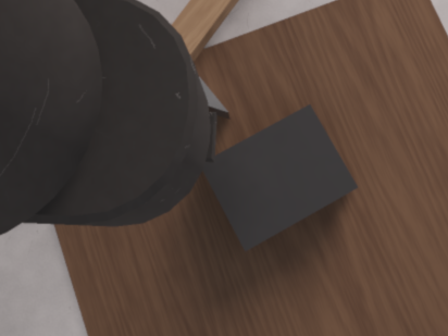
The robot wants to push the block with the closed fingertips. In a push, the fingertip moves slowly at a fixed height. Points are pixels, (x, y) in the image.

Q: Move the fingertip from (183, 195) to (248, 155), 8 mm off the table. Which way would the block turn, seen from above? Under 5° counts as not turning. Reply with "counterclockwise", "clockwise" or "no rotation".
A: clockwise
